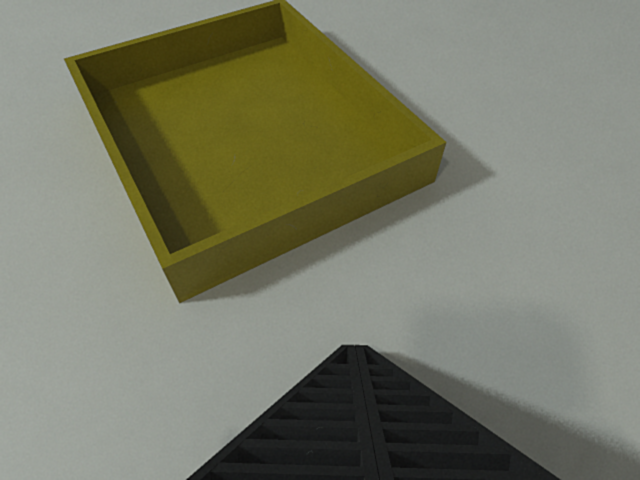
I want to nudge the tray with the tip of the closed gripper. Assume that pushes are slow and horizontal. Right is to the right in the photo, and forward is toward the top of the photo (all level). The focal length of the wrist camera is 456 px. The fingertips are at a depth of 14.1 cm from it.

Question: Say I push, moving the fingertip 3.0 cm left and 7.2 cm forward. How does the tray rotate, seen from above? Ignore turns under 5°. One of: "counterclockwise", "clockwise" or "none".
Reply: none

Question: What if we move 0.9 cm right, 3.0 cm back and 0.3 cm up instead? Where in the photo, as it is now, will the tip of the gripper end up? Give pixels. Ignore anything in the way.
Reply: (393, 460)

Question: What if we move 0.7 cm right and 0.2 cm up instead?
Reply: (376, 353)
